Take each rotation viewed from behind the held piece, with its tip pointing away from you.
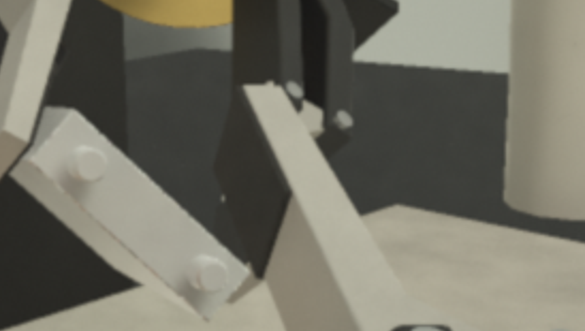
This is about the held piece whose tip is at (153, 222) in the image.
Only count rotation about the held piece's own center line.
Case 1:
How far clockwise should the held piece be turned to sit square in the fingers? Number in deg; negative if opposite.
13.9
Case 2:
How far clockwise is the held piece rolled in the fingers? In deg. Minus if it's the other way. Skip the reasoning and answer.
-13.9
